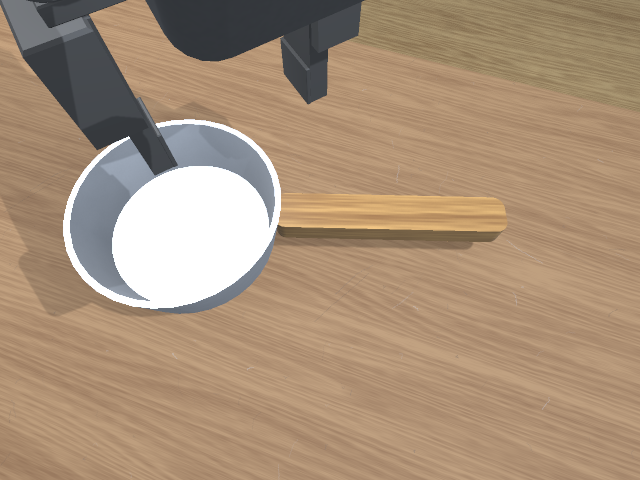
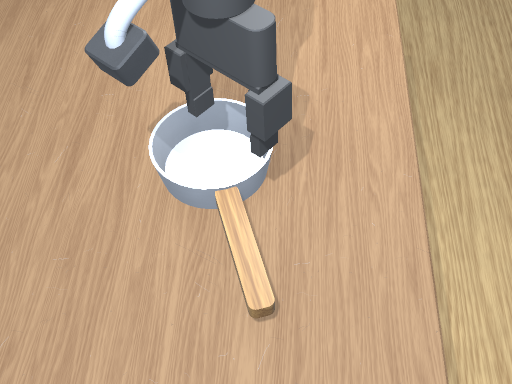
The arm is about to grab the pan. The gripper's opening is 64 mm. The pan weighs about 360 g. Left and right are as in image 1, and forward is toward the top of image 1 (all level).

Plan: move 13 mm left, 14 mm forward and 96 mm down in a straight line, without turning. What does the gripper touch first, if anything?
The pan
